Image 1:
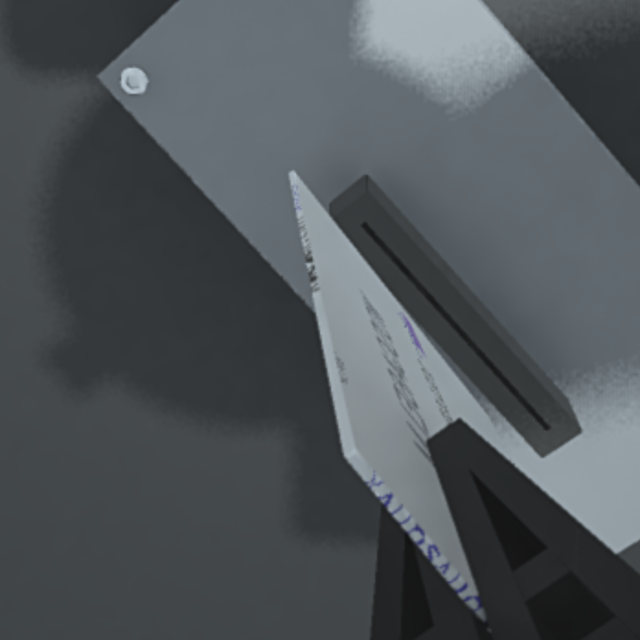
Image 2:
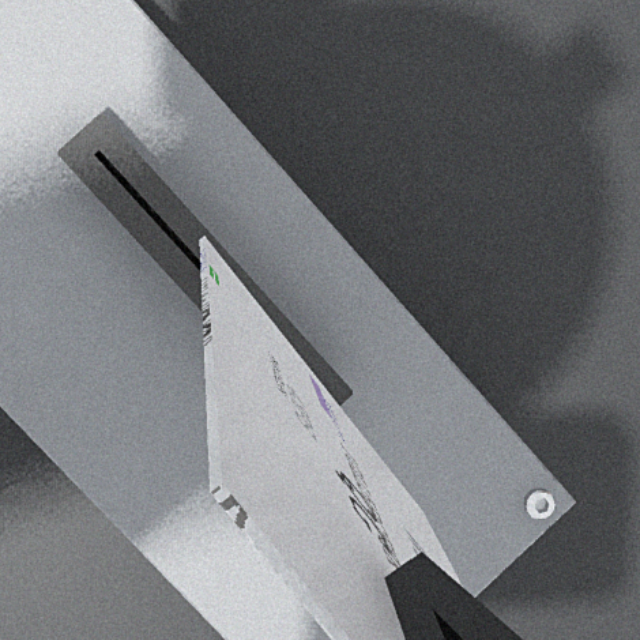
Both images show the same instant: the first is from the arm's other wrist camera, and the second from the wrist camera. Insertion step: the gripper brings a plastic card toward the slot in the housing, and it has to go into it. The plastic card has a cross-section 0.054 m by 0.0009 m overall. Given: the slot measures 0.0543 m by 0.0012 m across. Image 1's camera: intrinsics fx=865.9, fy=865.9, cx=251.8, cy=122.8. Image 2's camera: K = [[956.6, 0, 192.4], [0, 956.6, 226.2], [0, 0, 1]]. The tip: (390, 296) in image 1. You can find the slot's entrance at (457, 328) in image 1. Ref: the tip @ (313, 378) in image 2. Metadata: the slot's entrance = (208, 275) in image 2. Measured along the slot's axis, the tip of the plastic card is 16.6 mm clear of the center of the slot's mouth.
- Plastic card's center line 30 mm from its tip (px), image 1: (426, 377)
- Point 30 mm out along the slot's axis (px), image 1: (482, 420)
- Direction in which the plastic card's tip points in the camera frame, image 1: [0.00, -0.15, 0.99]
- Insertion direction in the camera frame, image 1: [0.10, -0.24, 0.96]
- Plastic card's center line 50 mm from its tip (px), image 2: (377, 538)
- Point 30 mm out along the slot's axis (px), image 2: (235, 301)
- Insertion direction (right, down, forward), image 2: [-0.10, -0.06, 0.99]
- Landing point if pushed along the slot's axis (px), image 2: (290, 356)
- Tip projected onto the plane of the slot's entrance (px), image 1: (385, 257)

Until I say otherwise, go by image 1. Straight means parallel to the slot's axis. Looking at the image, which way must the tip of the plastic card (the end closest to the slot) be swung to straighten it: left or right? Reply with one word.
right

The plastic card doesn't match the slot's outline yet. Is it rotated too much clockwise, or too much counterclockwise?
It's rotated too much clockwise.

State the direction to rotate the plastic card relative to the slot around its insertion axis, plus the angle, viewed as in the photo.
counterclockwise, 4°

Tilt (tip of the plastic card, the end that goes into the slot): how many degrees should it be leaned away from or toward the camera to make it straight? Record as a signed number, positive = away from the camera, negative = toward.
-4°

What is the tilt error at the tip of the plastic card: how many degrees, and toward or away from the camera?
4° away from the camera

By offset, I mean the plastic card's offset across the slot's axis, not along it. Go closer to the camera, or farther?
Farther.
